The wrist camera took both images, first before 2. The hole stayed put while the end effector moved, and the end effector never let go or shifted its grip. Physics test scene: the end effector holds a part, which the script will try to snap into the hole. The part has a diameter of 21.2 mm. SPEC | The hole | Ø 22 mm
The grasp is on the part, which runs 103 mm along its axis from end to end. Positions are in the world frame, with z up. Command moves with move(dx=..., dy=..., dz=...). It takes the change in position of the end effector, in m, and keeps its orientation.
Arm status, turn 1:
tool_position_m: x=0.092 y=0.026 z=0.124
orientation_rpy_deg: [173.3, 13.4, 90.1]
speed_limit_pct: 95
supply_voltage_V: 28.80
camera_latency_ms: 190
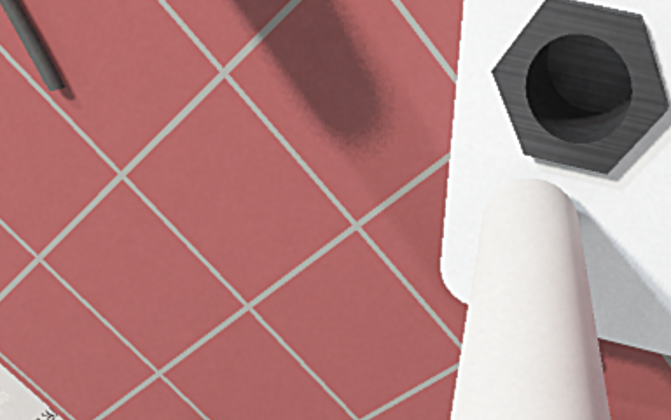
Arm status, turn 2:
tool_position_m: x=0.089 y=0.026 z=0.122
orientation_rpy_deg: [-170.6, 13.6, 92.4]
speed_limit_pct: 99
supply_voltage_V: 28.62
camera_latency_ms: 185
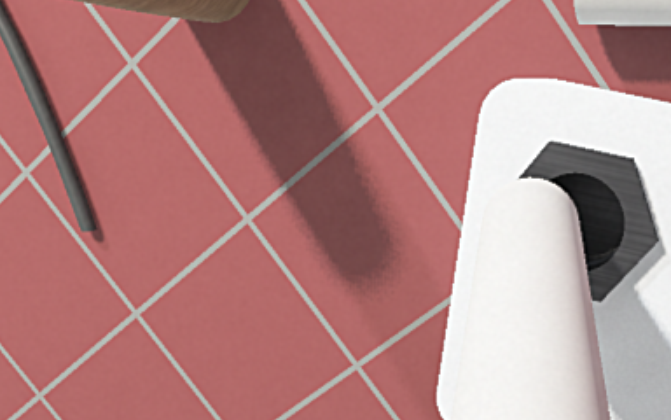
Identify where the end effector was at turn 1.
x=0.092 y=0.026 z=0.124

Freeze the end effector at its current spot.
move(dx=0.000, dy=0.000, dz=0.000)
